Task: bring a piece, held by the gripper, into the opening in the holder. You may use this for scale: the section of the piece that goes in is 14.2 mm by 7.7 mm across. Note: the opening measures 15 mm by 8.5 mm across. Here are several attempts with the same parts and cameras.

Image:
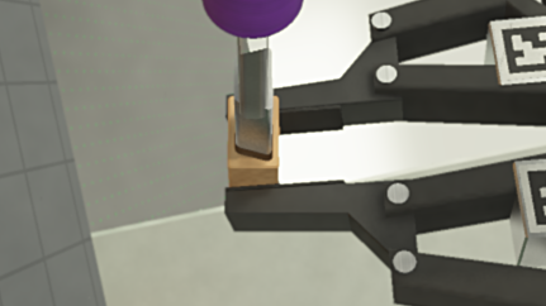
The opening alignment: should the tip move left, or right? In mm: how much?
0.0 mm

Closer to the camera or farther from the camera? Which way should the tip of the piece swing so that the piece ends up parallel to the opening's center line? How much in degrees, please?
0 deg

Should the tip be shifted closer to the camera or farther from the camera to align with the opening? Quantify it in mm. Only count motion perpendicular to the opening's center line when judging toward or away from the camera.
0.0 mm
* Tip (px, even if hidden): [253, 126]
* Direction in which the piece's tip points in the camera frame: [0.00, 0.50, 0.86]
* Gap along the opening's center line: 2.0 mm

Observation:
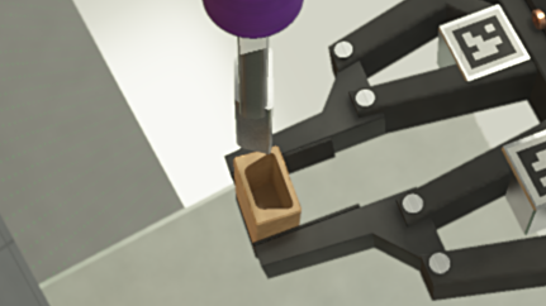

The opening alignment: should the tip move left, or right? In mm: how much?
Right, 3.3 mm

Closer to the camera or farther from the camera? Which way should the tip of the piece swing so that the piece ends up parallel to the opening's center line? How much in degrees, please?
0 deg

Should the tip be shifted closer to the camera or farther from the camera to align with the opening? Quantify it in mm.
Closer, 5.4 mm
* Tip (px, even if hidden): [253, 126]
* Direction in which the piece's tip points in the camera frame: [0.00, 0.50, 0.86]
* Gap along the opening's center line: 18.5 mm
